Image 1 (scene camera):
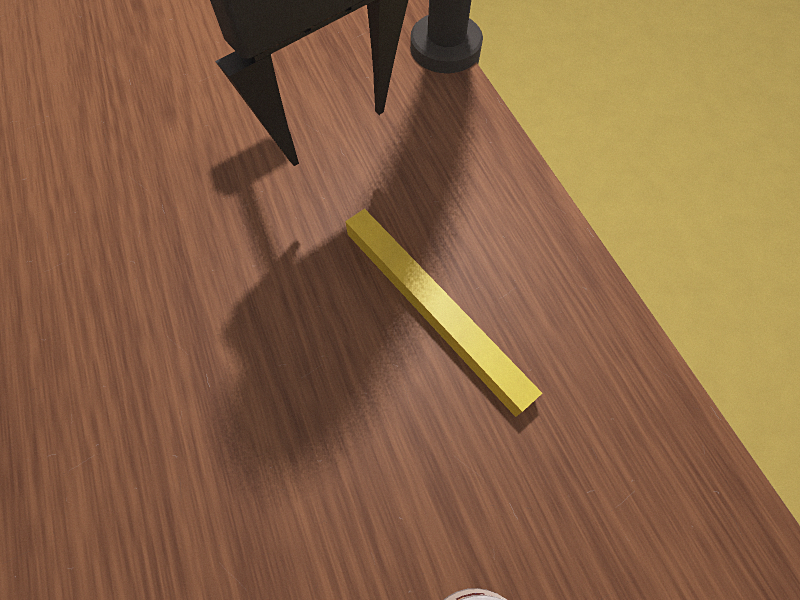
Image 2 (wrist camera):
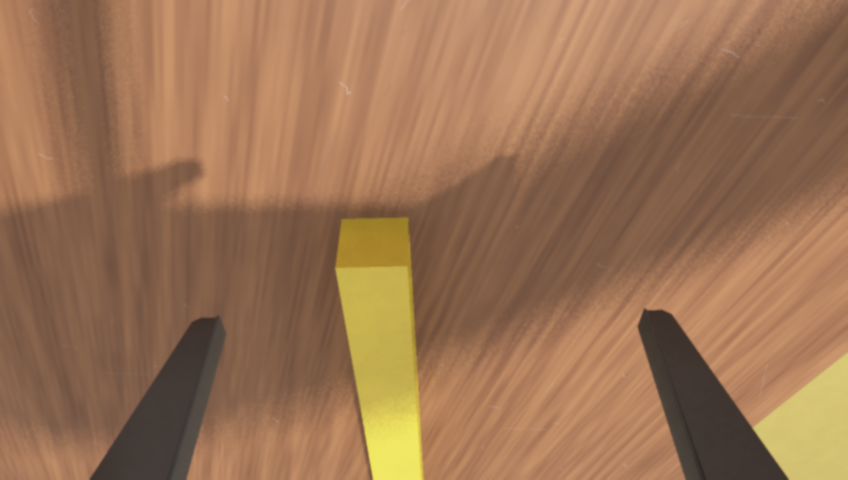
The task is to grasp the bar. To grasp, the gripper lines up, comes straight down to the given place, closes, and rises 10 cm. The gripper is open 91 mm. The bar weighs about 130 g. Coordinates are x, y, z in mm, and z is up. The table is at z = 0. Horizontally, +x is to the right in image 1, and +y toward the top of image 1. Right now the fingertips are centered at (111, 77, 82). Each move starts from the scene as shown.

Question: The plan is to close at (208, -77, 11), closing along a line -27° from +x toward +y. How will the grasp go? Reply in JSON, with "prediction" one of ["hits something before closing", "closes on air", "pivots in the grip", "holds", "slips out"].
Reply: {"prediction": "hits something before closing"}

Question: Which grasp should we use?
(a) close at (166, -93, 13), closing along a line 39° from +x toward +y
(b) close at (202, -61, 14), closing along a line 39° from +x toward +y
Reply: (b)

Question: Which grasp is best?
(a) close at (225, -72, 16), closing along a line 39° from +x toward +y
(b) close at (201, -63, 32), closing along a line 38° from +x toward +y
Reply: (a)
